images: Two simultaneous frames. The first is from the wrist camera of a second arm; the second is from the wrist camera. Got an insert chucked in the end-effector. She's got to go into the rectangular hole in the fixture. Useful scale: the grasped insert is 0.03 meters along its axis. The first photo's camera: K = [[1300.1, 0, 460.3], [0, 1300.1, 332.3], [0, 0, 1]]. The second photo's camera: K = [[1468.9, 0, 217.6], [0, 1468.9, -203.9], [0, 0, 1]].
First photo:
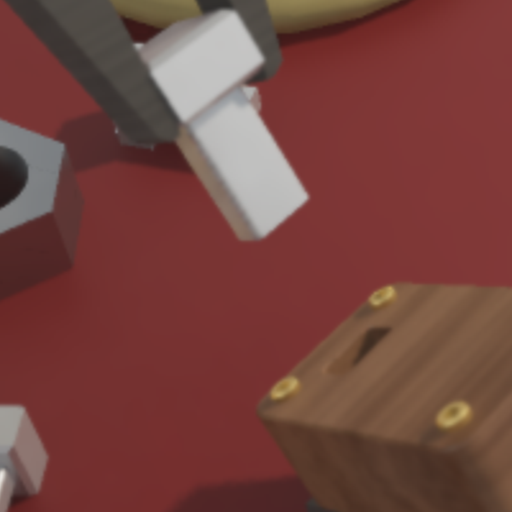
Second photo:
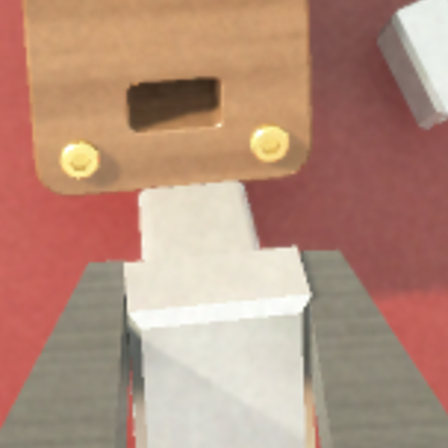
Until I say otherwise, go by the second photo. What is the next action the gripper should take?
It's lined up and straight, so guide it straight in.
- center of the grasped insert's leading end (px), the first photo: (274, 218)
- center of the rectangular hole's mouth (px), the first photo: (356, 349)
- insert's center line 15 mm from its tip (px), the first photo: (220, 132)
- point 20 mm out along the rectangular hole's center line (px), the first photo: (292, 246)
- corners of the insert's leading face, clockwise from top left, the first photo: (237, 240), (288, 197), (311, 195), (259, 240)
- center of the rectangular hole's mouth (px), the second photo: (174, 106)
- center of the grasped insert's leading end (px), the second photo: (192, 211)
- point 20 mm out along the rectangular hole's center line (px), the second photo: (188, 187)
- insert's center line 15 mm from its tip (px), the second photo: (207, 292)
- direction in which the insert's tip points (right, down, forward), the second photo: [-0.11, -0.24, 0.96]
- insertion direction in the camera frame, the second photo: [-0.10, -0.24, 0.97]
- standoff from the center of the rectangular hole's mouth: 25.1 mm
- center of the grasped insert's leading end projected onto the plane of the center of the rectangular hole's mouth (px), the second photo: (175, 106)
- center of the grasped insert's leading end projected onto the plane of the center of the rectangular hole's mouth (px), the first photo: (356, 349)
